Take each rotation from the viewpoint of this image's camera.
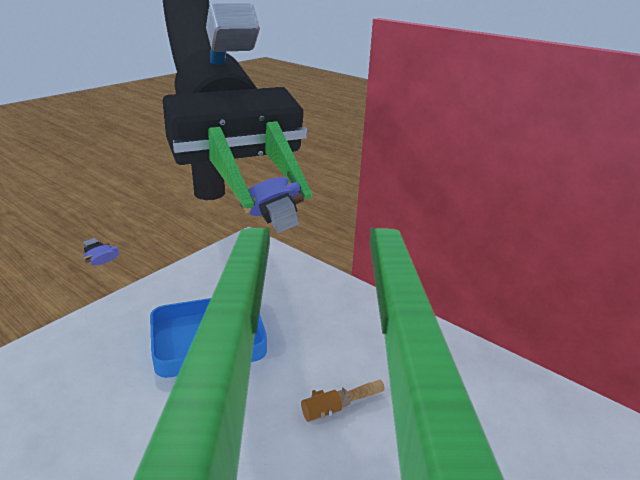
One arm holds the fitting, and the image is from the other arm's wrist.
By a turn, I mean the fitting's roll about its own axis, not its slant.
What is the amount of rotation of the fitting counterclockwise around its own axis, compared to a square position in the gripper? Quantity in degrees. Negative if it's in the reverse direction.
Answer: 15
